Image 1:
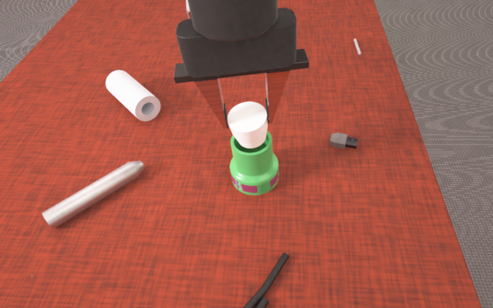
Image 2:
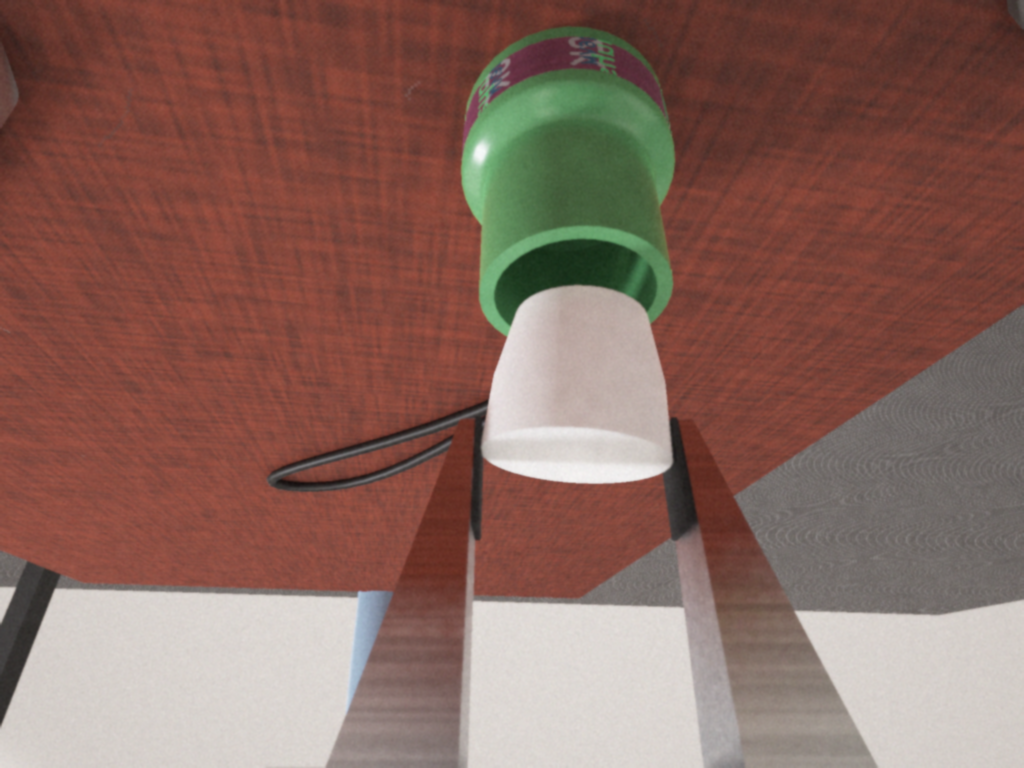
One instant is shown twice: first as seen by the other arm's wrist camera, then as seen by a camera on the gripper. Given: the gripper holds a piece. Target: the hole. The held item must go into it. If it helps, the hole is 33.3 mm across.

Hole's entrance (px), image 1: [251, 140]
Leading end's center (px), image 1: [252, 136]
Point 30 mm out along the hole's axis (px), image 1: [248, 115]
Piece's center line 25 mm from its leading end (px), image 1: [247, 119]
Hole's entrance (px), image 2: [574, 297]
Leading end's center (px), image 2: [580, 322]
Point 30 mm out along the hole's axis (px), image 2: [583, 428]
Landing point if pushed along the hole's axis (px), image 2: [579, 301]
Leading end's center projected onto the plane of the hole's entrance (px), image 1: [252, 140]
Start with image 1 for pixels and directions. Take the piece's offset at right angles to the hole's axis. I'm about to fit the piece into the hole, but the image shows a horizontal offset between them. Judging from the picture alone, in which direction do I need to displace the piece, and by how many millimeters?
Left, 1.1 mm.
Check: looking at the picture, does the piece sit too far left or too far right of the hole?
Too far right
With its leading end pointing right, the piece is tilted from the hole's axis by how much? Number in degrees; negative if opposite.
+5
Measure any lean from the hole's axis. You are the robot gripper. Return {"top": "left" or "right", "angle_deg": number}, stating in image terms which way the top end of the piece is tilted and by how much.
{"top": "left", "angle_deg": 5}
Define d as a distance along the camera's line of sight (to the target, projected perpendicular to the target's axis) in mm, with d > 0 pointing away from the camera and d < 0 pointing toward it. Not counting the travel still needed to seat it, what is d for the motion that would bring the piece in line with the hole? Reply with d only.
1.3
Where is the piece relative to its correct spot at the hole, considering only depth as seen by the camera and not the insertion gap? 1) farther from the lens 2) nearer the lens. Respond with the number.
2
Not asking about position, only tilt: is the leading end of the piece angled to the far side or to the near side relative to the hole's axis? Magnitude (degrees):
Far side, 7 degrees
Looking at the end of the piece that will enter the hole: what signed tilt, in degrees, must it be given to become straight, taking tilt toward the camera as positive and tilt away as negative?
7°
